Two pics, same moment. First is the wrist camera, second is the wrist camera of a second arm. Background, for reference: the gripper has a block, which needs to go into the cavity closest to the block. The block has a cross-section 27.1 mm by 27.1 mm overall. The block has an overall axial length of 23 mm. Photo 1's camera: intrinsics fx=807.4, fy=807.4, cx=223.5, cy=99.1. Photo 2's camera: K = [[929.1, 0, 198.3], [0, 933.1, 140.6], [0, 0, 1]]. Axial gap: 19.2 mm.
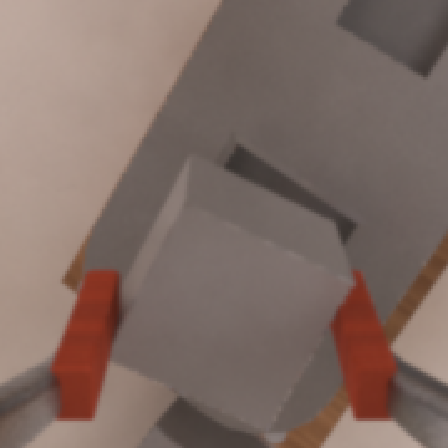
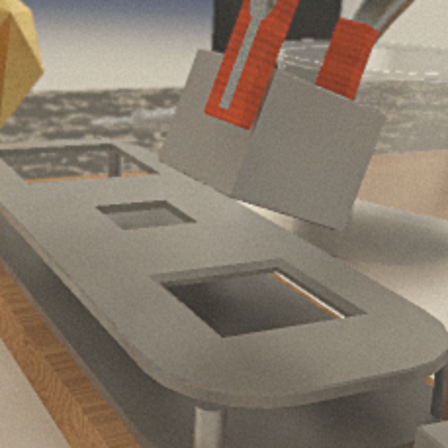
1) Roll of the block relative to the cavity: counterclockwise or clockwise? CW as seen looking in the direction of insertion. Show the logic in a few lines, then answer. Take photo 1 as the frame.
Across its leading end, its midline runs from (155, 220) to (296, 286)
Matched to the cavity, that would run from (157, 217) to (294, 290)
So it's rolled about 3° counterclockwise
So: counterclockwise

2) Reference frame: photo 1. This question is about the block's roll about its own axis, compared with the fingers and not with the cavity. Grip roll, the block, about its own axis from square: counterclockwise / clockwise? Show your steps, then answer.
Across its leading end, its midline runs from (155, 220) to (296, 286)
Square in the fingers, that would run from (148, 253) to (305, 253)
So it's rolled about 27° clockwise
So: clockwise

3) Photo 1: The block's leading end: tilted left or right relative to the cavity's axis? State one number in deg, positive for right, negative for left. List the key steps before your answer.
Leading end at (226, 253)
20 mm back along its center line: (227, 310)
If it were straight, that would be at (186, 287)
The difference has a component of 38.9 px right
At about 6.43 px/mm, that's 38.9 / 6.43 = 6.0 mm
Its rear end leans asin(6.0 / 20) = 17° that way, so its leading end points left
So: -17

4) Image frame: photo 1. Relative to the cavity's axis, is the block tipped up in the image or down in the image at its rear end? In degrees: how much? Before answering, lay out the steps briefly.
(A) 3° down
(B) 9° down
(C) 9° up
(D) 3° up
Leading end at (226, 253)
20 mm back along its center line: (227, 310)
If it were straight, that would be at (186, 287)
The difference has a component of 21.6 px down in the image
At about 6.63 px/mm, that's 21.6 / 6.63 = 3.3 mm
Its rear end leans asin(3.3 / 20) = 9° that way, so its leading end points up in the image
So: B

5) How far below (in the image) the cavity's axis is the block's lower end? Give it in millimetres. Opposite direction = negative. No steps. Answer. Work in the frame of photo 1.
-2.6

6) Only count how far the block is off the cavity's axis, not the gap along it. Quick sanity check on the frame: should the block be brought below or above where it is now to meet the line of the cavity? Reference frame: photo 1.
Below
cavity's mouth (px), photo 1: (258, 242)
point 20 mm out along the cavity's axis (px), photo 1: (227, 270)
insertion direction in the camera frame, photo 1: [0.31, -0.07, 0.95]
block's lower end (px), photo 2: (247, 196)
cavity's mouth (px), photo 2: (253, 293)
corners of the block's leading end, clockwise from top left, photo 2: (156, 160), (262, 194), (342, 233), (229, 198)
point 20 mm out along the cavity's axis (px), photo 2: (260, 194)
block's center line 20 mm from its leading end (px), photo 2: (284, 97)
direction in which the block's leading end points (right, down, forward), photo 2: [-0.35, 0.94, 0.04]
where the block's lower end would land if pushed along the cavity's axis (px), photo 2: (241, 291)
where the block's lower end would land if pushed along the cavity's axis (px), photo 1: (256, 229)

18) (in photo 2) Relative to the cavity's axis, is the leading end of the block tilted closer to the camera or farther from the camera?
closer

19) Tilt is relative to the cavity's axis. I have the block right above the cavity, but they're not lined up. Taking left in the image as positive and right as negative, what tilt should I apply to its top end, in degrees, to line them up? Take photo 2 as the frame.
17°

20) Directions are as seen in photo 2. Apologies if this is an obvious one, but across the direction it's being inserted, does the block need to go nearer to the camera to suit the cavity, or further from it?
nearer

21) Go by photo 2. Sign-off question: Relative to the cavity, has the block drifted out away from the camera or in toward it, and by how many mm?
Out away from the camera, 0.9 mm
